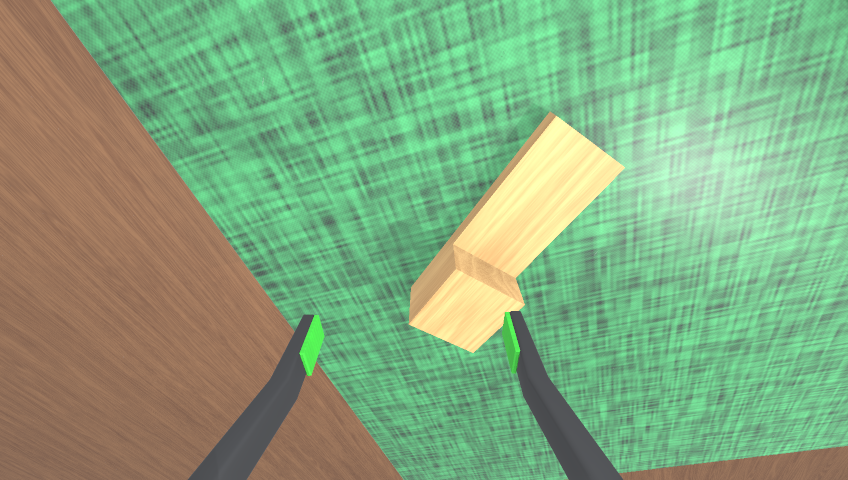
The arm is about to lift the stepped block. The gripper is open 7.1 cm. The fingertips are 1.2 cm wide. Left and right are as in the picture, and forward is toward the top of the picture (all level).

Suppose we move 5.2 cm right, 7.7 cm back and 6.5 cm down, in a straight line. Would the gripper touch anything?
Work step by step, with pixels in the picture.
Path of the gripper's tip: [411, 323] to [495, 332]
Height above the table: 8.8 cm to 2.3 cm
After 9.4 cm, a finger hits the stepped block at [429, 333].
Answer: Yes.

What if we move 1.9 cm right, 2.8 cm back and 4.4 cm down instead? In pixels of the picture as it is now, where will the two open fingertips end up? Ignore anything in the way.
[387, 300] and [516, 297]

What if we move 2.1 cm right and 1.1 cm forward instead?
[371, 304] and [562, 301]

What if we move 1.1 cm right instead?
[348, 325] and [530, 322]

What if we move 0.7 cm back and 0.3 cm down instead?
[326, 332] and [499, 330]

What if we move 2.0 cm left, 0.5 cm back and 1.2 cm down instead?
[284, 311] and [449, 308]

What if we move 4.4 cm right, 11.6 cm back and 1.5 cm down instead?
[430, 440] and [546, 440]

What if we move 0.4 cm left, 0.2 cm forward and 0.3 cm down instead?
[314, 315] and [492, 312]

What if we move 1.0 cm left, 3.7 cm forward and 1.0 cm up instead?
[262, 263] and [492, 258]
